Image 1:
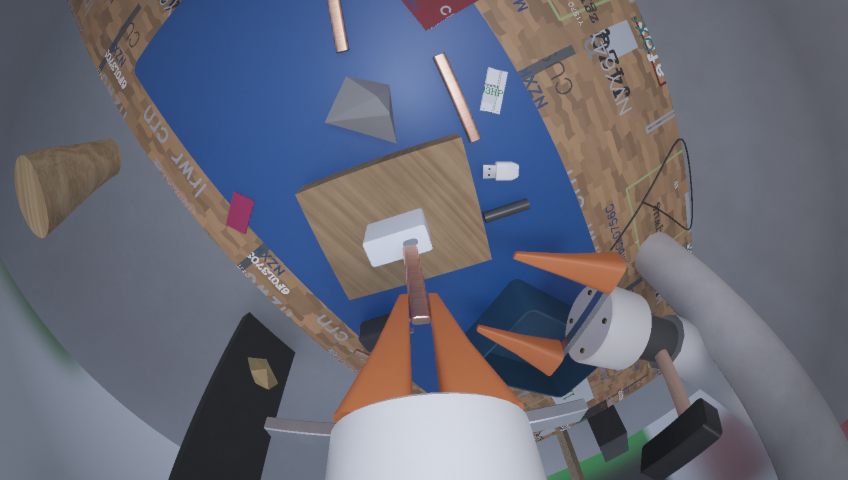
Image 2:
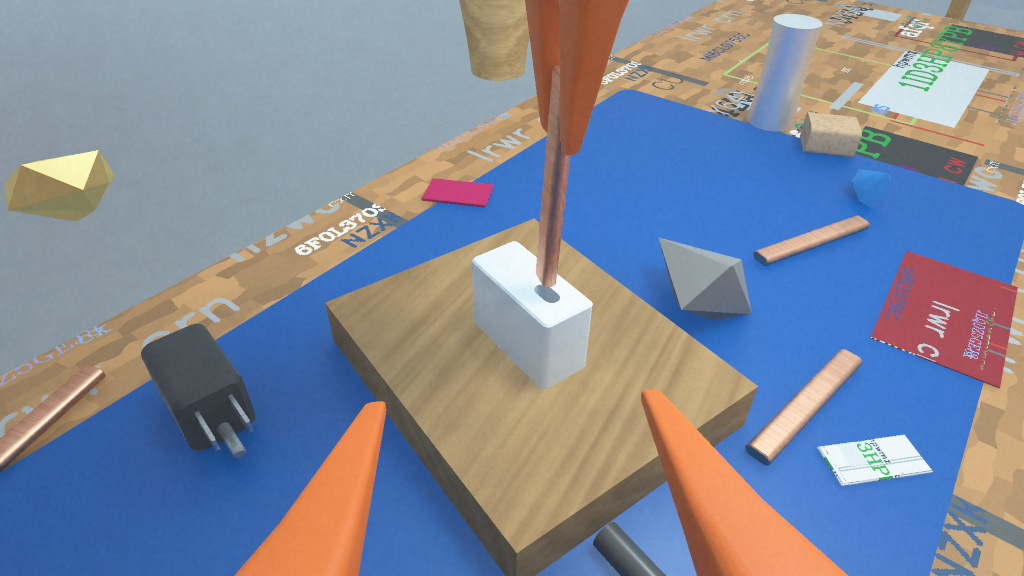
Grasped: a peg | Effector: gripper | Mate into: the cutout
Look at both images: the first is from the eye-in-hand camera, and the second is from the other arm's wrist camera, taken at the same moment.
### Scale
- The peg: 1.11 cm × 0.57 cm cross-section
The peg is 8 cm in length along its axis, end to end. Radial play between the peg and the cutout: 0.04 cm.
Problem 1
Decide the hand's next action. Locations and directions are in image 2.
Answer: Swing the peg's tail end 2 degrees away from the viewer, pivoting on its tip. Roll it 17 degrees anticlockwise, as seen from its tail end. Shift the peg 0.8 mm to the right. Then slide it straight in.
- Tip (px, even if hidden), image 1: [410, 248]
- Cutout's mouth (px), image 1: [410, 243]
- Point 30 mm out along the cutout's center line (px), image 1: [411, 264]
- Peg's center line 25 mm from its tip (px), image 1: [412, 266]
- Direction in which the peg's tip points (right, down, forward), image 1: [-0.10, -0.45, 0.89]
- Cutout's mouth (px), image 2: [547, 293]
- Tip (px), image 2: [545, 278]
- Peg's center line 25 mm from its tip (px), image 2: [551, 223]
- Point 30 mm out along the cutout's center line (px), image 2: [550, 227]
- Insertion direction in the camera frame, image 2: [-0.01, 0.78, 0.63]
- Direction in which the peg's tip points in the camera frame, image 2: [-0.04, 0.75, 0.66]
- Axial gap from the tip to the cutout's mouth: 7.1 mm
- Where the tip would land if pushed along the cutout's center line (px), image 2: [544, 293]
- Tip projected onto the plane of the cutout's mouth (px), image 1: [409, 243]
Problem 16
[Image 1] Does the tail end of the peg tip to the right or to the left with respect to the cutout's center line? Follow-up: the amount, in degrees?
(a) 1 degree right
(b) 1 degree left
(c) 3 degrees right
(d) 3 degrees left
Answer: c
